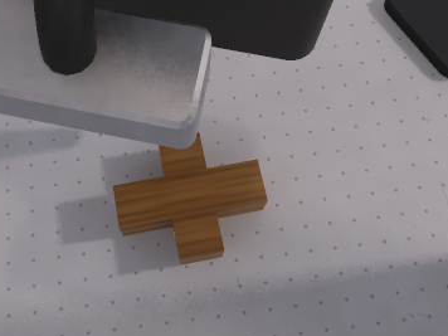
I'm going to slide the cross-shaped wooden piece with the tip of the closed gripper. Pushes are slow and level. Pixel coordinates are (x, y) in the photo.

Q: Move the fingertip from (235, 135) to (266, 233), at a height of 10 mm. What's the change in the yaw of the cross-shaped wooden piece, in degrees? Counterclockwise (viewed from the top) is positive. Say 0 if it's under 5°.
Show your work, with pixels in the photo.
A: In the photo, it goes mostly down.
The center of mass is at (189, 198).
The push's line passes right of the center of mass.
Pushing down, right of the center of mass, turns it clockwise.
Answer: -45
